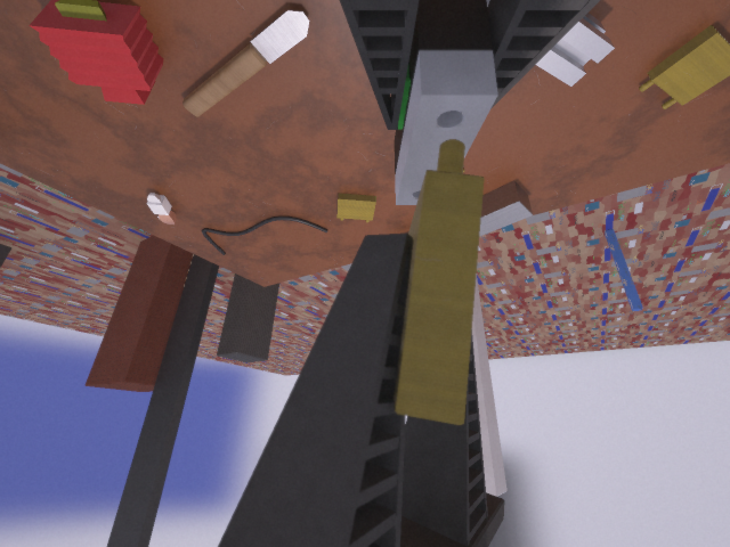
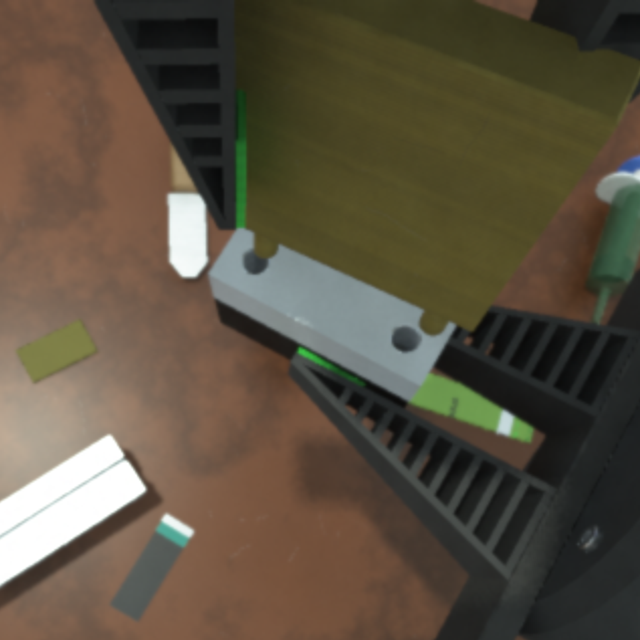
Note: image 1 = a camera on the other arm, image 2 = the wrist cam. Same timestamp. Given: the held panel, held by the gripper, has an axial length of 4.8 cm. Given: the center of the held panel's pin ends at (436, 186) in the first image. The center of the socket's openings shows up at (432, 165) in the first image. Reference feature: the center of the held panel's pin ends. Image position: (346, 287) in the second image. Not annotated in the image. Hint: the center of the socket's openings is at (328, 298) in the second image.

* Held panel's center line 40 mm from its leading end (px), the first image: (416, 356)
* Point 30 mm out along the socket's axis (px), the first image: (439, 280)
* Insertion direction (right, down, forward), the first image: [0.00, -0.97, 0.25]
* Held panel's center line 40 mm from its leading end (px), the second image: (404, 85)
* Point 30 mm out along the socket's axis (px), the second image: (344, 206)
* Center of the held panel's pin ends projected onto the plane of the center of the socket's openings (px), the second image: (342, 305)
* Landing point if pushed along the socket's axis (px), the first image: (435, 158)
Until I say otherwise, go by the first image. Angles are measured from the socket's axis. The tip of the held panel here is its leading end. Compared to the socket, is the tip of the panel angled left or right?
Right.
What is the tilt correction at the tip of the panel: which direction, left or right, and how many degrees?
Left, 9°
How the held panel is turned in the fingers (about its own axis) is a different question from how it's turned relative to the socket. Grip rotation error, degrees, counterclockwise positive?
-30°
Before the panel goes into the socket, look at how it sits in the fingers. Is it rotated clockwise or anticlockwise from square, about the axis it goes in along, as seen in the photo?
It's rotated clockwise from square.
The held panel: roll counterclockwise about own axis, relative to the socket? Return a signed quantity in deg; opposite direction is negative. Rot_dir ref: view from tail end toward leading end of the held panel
2
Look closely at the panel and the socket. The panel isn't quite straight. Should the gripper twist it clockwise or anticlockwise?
clockwise
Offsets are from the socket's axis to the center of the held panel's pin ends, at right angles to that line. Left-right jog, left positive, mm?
0.7 mm
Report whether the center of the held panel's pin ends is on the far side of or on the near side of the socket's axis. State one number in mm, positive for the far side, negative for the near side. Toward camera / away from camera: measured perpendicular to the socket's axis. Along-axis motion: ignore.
-2.9
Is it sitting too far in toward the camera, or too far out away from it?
Too far in toward the camera
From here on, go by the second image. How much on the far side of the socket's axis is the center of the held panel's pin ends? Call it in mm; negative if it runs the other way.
-0.9
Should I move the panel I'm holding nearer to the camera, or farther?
I should move it farther.
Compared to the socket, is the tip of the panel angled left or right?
Left.
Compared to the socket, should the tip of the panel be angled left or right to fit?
Right.
